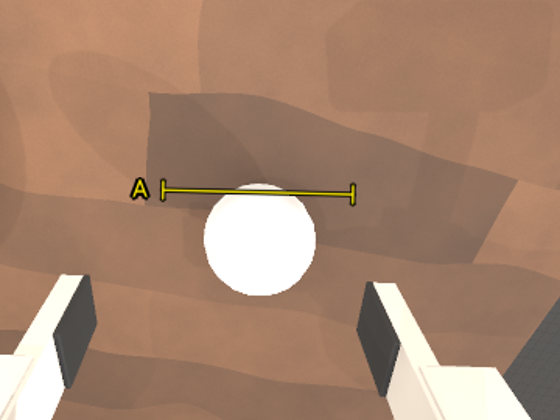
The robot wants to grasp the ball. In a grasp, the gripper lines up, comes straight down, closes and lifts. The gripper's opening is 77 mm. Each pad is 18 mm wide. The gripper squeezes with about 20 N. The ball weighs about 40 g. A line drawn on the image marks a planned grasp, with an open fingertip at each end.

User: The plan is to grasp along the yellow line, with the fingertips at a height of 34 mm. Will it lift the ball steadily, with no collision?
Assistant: No
